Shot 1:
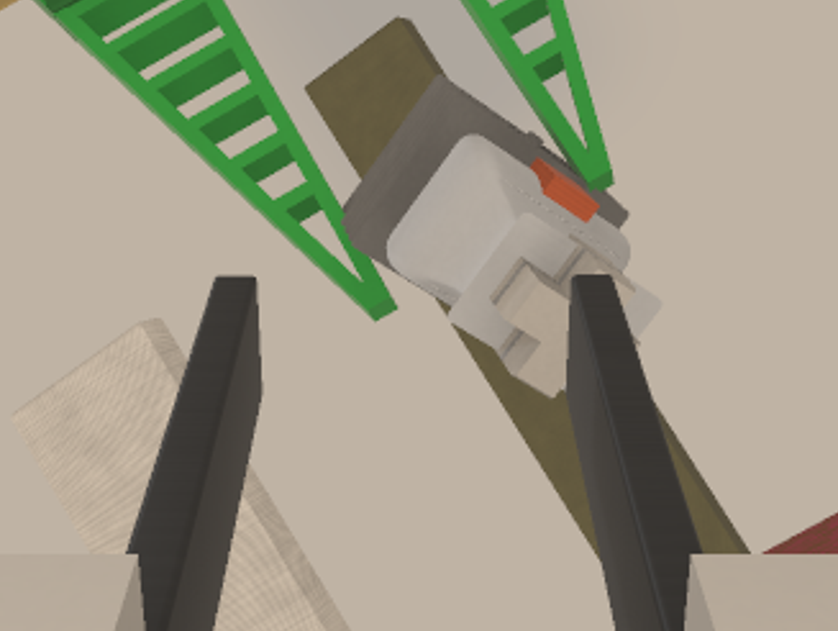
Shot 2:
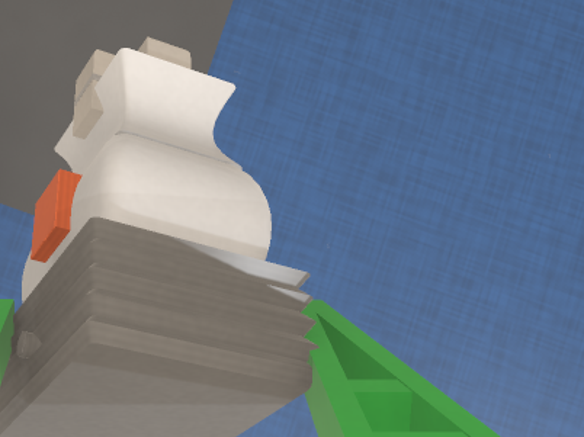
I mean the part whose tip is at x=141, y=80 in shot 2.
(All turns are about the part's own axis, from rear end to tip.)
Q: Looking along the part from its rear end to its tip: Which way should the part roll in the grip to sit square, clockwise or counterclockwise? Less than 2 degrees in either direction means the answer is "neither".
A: counterclockwise
